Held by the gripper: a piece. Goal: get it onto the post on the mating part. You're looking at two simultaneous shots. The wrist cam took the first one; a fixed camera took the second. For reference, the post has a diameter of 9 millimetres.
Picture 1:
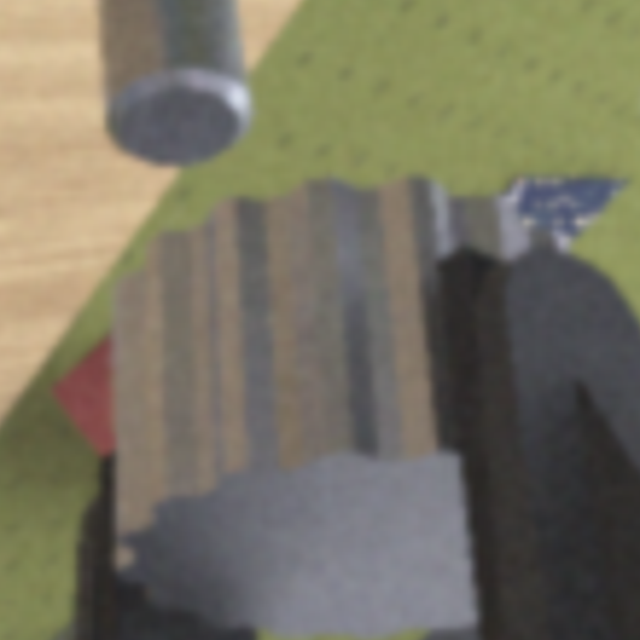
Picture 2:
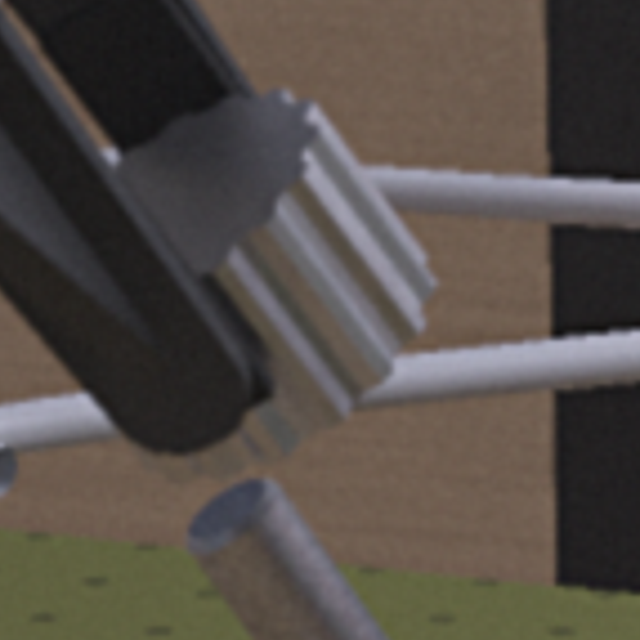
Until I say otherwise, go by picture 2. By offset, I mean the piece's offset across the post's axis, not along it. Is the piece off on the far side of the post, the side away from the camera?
No
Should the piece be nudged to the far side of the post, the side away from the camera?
Yes
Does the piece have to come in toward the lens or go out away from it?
out
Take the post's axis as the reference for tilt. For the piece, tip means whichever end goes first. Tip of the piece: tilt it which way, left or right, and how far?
1.6° to the left
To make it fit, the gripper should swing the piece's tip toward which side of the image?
Left
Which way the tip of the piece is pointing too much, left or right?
It points too much to the right.
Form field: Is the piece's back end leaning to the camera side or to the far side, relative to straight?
The back end leans 4.8° to the camera side.
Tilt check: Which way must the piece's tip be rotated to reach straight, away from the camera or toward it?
The tip must be rotated 4.8° toward the camera.
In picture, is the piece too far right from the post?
Yes
